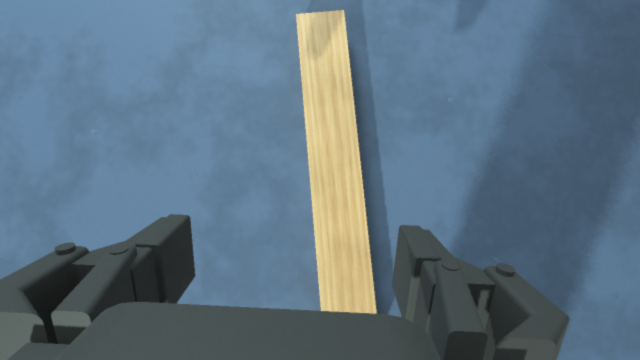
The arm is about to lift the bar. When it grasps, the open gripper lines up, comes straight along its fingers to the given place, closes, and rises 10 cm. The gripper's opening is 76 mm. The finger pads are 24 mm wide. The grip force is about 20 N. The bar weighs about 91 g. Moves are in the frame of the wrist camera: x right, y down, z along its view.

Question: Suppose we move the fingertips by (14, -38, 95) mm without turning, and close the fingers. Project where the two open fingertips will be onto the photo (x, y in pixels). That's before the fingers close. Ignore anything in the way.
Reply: (270, 161) and (383, 166)

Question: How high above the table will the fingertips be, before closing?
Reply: 10 mm

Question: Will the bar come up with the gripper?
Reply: Yes.
